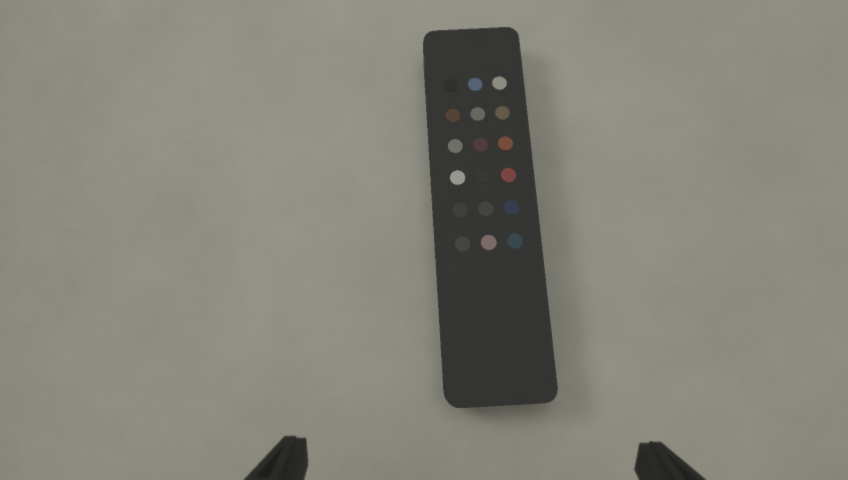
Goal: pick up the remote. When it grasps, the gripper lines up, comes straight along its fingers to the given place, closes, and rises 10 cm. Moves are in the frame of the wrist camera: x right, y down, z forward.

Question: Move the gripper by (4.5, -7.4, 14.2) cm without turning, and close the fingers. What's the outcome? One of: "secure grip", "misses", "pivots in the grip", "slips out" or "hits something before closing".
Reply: hits something before closing

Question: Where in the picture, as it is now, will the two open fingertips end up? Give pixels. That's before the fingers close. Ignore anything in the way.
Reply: (467, 175) and (611, 177)

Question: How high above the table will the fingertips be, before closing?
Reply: 1.8 cm

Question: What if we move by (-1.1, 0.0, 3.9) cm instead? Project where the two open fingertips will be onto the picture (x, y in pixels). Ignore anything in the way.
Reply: (300, 395) and (542, 398)

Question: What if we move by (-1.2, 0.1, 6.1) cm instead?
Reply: (311, 378) and (523, 381)

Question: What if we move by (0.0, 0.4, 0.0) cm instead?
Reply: (308, 467) and (635, 472)
